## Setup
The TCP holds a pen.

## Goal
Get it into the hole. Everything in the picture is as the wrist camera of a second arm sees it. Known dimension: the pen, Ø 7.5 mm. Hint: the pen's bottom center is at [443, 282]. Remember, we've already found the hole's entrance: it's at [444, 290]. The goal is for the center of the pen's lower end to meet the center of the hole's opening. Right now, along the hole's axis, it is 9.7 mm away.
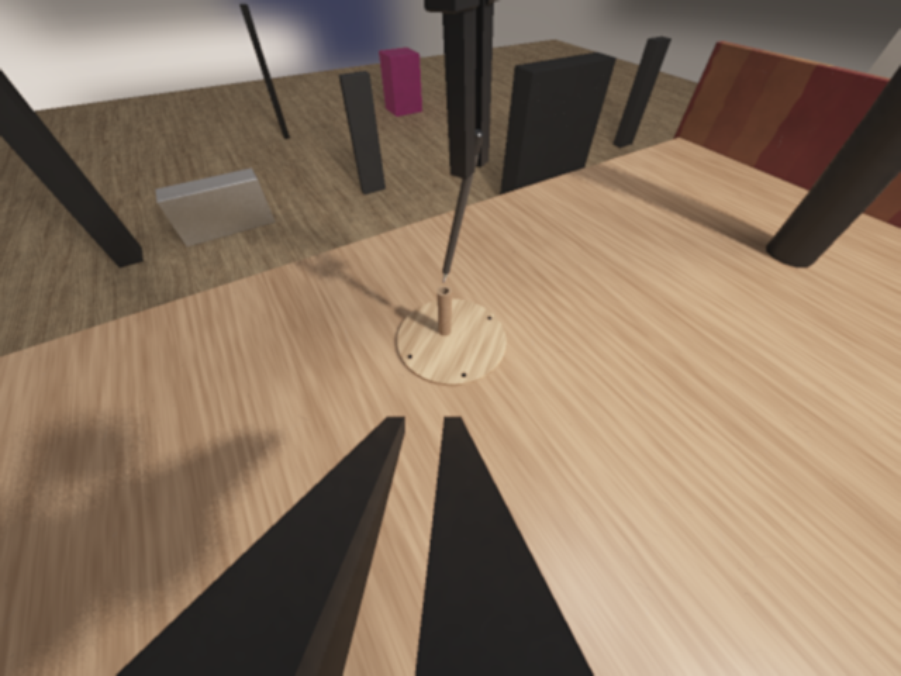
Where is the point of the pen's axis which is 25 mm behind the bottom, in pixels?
[447, 263]
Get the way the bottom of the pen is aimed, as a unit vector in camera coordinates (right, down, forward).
[-0.19, 0.59, 0.78]
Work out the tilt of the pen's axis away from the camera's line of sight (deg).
44.8
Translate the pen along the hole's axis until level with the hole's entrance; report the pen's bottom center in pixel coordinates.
[443, 290]
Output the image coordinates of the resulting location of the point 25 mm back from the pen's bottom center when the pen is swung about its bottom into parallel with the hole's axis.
[442, 261]
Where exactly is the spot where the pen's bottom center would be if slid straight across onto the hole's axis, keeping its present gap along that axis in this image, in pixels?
[444, 283]
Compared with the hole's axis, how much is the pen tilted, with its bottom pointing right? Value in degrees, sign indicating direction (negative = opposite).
-9.9
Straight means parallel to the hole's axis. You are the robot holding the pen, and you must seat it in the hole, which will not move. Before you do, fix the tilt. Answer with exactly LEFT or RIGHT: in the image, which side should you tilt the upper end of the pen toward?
LEFT
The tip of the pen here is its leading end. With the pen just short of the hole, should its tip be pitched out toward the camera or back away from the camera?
Out toward the camera
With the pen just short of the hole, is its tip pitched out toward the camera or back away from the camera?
Back away from the camera
